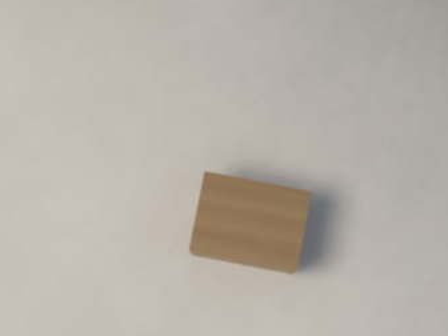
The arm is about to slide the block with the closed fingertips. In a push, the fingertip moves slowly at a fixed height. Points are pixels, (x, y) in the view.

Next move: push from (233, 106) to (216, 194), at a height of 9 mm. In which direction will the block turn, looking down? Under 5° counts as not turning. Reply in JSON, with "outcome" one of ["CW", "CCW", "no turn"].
{"outcome": "CCW"}
